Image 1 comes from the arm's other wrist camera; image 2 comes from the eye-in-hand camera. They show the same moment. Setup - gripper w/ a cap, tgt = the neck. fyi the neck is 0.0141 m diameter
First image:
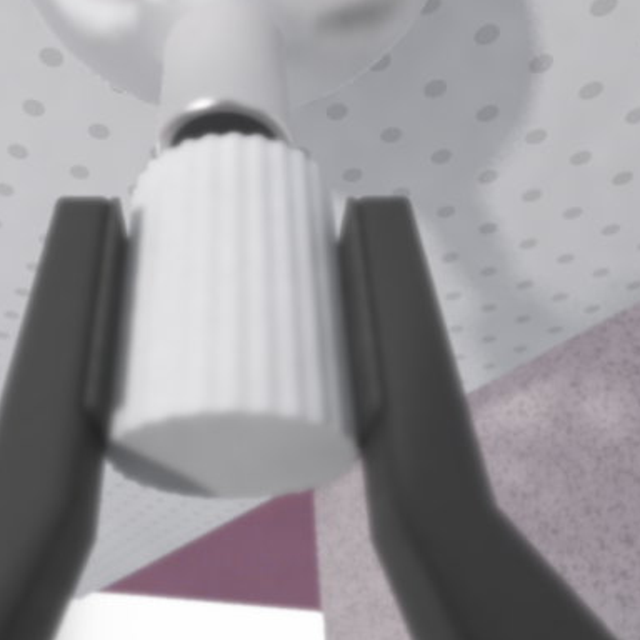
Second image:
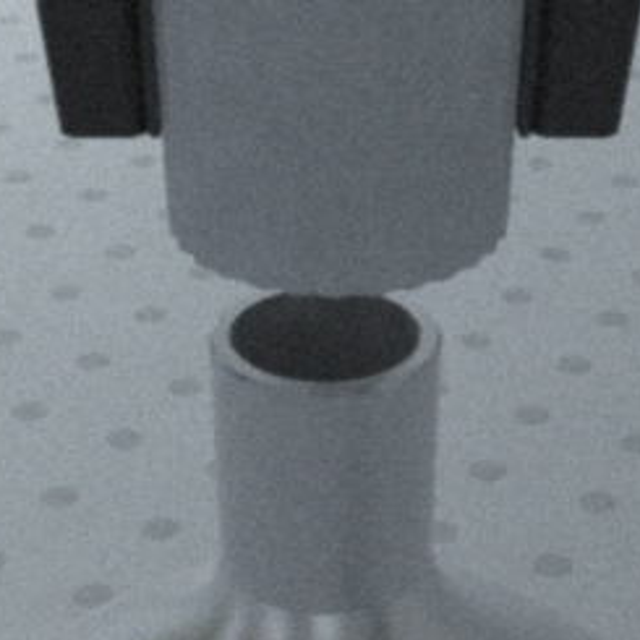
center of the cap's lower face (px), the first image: [232, 207]
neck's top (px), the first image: [224, 154]
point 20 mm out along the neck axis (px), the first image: [223, 320]
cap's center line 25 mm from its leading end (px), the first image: [232, 454]
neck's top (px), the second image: [325, 332]
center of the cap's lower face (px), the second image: [338, 216]
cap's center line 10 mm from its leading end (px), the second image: [338, 33]
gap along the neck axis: 7.2 mm
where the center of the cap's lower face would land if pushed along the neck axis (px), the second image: [338, 332]
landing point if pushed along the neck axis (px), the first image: [232, 154]
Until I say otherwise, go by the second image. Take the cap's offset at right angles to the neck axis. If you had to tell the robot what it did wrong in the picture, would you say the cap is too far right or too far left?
I'd say it's too far right.
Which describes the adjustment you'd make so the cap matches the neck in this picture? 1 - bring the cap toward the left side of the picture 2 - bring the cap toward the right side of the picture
1
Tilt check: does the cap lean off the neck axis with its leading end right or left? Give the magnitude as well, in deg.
0 degrees
